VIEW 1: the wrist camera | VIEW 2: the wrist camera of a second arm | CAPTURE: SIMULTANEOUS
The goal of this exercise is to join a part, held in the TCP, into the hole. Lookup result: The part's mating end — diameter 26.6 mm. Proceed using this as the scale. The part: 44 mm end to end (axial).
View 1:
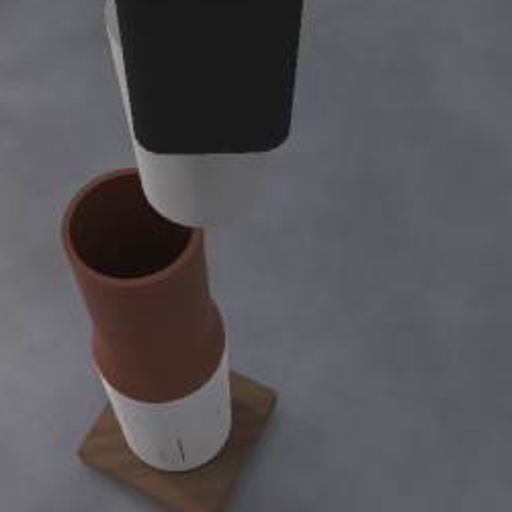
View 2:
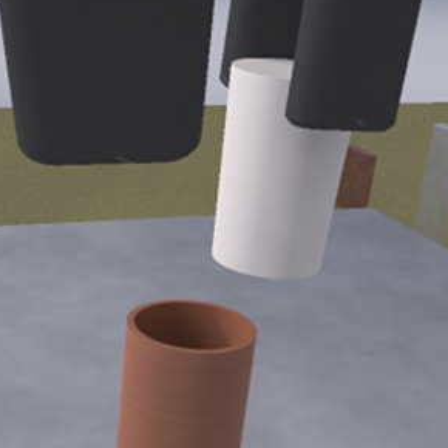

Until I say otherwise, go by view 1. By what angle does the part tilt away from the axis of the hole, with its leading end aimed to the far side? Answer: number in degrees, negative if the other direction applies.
0
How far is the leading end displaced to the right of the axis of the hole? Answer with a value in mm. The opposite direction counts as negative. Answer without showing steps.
16.7
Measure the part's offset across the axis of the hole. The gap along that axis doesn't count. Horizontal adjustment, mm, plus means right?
-16.7 mm
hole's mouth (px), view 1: (131, 224)
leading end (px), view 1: (204, 175)
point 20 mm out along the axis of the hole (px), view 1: (118, 168)
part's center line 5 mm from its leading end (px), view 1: (203, 159)
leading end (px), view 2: (265, 259)
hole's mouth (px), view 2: (191, 324)
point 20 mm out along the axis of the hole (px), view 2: (200, 245)
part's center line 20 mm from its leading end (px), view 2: (279, 176)
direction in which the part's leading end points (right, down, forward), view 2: [-0.08, 0.91, 0.40]
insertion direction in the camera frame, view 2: [-0.06, 0.91, 0.41]
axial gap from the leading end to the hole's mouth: 15.9 mm
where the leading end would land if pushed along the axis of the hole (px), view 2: (256, 321)
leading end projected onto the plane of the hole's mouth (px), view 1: (208, 219)
